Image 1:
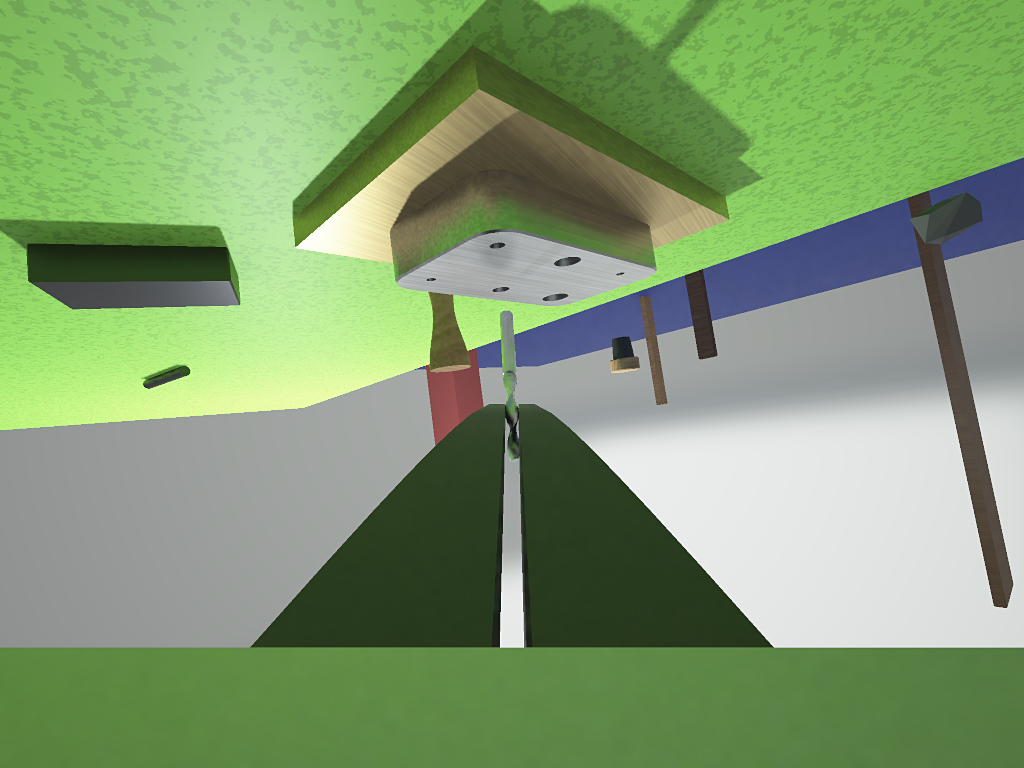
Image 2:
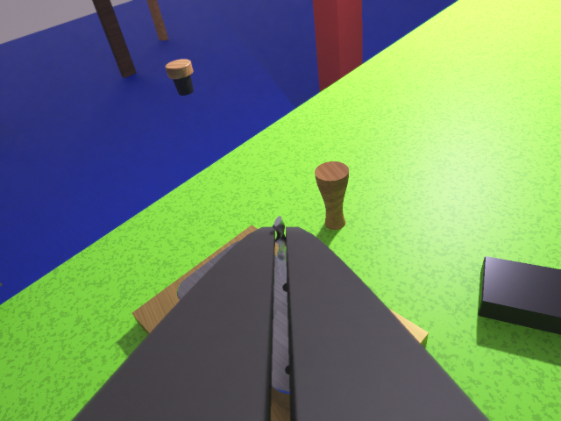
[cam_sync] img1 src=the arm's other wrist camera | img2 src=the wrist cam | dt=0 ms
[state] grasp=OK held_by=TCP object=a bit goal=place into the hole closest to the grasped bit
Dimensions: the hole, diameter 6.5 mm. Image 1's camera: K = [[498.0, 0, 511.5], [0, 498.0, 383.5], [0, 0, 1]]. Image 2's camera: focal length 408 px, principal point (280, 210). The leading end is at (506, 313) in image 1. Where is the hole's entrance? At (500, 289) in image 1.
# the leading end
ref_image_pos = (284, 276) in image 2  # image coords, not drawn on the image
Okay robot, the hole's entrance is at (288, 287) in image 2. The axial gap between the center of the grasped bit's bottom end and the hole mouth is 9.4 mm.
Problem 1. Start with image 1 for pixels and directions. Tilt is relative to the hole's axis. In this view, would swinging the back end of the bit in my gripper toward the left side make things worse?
Yes
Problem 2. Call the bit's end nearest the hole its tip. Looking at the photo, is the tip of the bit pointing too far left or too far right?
It's pointing too far right.
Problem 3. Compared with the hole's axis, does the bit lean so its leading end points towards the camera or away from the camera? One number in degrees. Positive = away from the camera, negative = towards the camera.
19
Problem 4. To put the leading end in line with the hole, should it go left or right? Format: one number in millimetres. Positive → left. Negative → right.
0.7
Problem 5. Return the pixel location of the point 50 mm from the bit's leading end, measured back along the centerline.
(514, 441)
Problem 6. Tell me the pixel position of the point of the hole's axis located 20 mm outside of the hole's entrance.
(507, 341)
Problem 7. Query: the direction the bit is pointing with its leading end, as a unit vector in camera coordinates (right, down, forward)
[-0.06, -0.91, 0.41]
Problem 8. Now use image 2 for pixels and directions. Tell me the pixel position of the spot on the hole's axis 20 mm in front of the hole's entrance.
(283, 260)
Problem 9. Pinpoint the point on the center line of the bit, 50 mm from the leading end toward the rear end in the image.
(278, 228)
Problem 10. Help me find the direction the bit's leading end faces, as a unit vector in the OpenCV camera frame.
[0.06, 0.51, 0.86]
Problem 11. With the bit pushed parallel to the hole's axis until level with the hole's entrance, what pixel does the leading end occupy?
(287, 288)
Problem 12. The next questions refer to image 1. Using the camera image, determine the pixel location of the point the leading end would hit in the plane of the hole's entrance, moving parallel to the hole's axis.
(502, 288)
